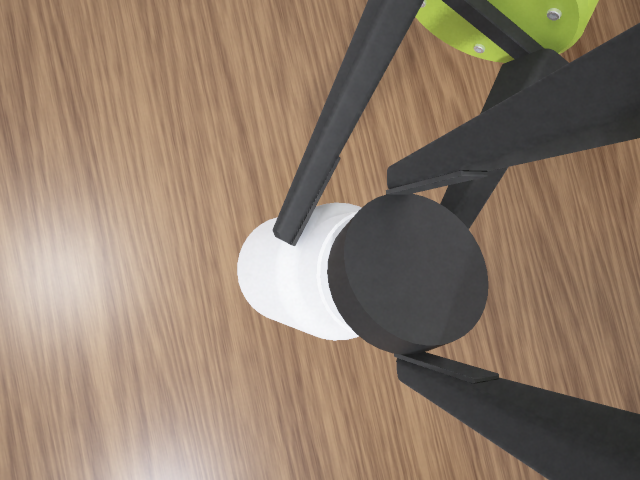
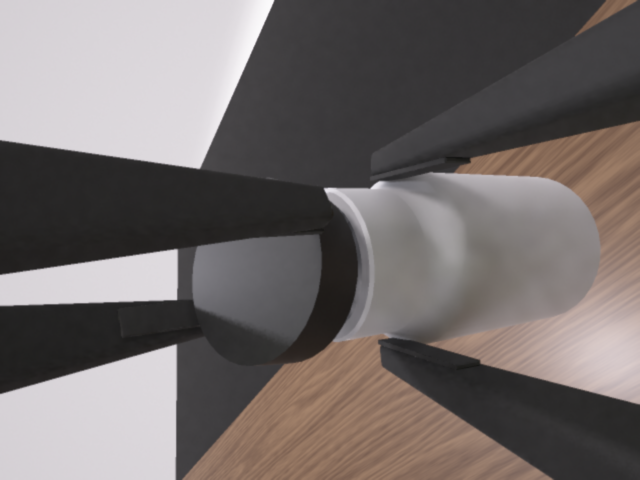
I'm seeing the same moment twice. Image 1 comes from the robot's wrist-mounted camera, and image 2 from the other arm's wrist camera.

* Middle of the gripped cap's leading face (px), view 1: (396, 279)
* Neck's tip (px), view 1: (377, 272)
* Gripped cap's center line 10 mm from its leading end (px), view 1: (412, 269)
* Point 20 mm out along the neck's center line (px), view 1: (410, 274)
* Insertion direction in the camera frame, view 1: [-0.37, 0.04, 0.93]
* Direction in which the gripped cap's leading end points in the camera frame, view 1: [-0.32, 0.39, 0.86]
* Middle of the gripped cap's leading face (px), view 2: (288, 274)
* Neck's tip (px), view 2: (323, 265)
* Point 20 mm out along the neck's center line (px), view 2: (258, 270)
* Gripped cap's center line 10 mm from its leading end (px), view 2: (261, 270)
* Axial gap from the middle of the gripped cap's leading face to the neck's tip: 10.8 mm
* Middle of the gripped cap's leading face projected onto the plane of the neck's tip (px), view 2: (321, 271)
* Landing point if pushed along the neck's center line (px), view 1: (380, 278)

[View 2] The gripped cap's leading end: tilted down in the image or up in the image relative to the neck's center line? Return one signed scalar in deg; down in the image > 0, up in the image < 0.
+9

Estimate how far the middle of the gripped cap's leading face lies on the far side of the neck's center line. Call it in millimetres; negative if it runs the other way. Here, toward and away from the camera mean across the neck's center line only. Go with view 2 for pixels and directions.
+1.4

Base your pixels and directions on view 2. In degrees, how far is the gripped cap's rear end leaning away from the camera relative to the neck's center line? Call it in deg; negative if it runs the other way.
-18

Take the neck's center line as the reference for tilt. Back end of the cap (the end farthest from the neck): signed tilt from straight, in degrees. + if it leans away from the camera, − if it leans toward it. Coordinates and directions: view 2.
-18°
